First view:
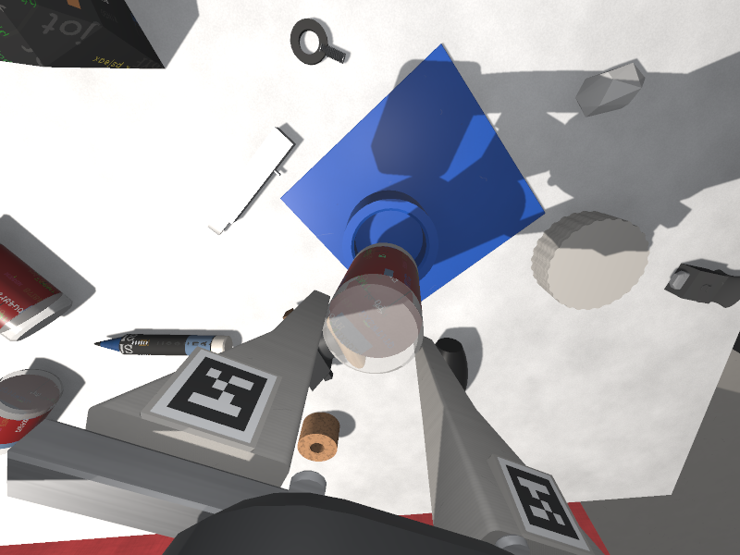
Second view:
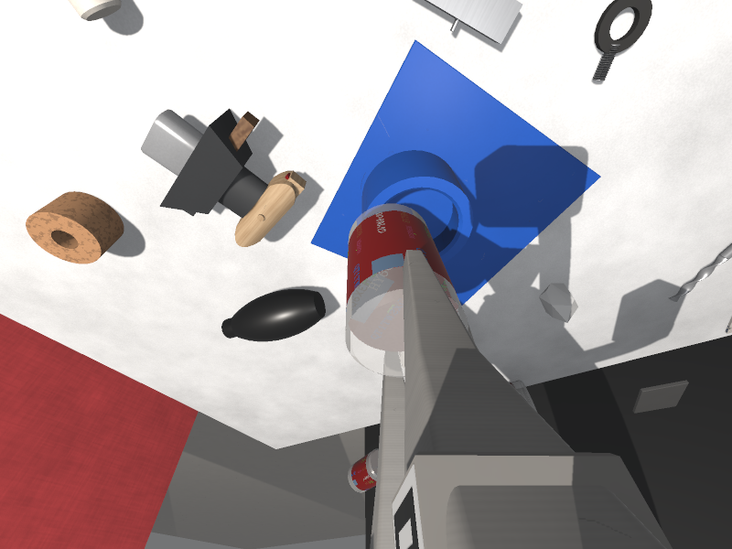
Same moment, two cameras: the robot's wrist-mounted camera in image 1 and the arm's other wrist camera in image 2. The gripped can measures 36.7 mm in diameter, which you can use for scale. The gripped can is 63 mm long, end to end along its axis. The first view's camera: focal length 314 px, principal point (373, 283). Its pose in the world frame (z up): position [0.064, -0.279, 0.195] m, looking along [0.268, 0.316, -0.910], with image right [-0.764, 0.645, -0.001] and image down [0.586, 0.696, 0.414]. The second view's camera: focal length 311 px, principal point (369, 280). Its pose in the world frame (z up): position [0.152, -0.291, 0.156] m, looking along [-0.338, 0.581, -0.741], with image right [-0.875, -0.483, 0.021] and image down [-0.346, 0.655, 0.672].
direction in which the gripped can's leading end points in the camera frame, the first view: [0.10, -0.36, 0.93]
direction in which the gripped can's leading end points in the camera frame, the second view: [-0.04, -0.58, 0.81]
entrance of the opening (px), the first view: (390, 247)
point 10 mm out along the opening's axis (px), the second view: (420, 242)
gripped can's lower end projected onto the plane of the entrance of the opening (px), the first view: (383, 271)
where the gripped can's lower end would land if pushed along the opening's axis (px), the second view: (387, 233)
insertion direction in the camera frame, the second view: [-0.02, -0.67, 0.74]

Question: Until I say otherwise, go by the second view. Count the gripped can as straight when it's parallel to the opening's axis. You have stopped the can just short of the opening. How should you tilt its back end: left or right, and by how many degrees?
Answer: Left, 2°

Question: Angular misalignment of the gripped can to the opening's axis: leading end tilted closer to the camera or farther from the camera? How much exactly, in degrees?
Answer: 6 deg farther

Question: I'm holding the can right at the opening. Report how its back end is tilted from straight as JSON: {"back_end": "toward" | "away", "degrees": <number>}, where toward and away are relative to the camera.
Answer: {"back_end": "toward", "degrees": 6}
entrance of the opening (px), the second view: (417, 229)
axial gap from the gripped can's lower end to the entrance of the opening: 5.6 mm
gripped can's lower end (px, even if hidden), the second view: (388, 240)
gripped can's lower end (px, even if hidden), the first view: (384, 275)
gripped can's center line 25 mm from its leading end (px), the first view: (380, 292)

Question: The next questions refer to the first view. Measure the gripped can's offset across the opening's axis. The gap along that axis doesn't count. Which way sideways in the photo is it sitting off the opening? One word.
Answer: left

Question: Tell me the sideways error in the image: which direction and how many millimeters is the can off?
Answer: Left, 5.0 mm
